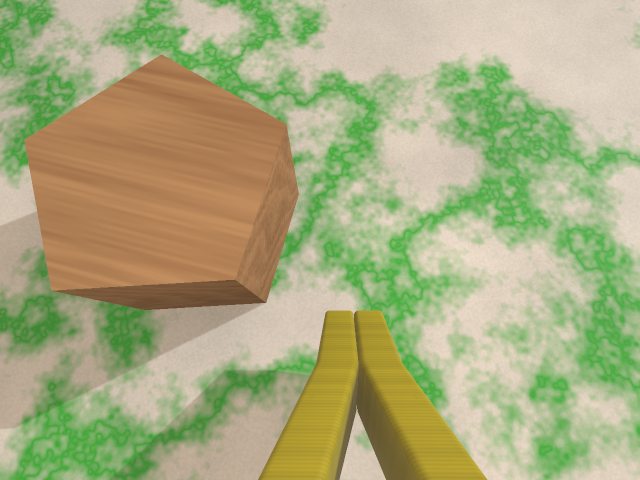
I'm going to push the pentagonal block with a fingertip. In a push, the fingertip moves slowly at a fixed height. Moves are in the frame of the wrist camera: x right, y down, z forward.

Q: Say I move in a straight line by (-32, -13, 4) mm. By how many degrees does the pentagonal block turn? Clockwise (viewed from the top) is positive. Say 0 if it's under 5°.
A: 13

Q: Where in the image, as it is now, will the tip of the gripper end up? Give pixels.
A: (234, 283)

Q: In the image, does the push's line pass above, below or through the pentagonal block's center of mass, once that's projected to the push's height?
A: Below it

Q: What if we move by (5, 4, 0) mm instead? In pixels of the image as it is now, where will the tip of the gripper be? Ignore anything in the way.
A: (370, 353)

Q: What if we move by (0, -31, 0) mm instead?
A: (352, 218)
